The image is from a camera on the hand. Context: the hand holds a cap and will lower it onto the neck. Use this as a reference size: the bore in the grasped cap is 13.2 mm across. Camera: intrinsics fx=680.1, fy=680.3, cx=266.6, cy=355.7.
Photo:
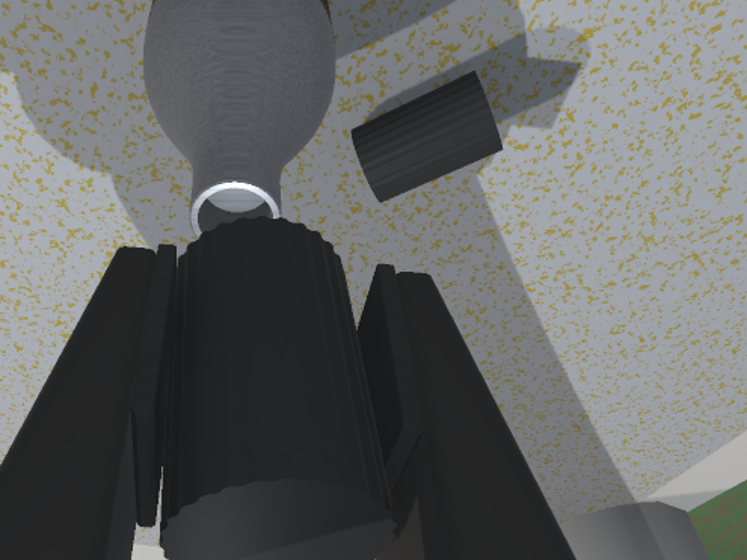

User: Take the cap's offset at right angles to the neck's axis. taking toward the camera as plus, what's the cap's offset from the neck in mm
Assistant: +9.5 mm
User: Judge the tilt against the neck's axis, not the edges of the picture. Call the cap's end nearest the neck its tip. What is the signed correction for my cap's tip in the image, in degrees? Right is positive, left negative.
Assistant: 3°
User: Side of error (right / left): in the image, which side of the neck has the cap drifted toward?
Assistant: Right
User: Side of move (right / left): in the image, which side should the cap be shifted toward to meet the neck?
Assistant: Left
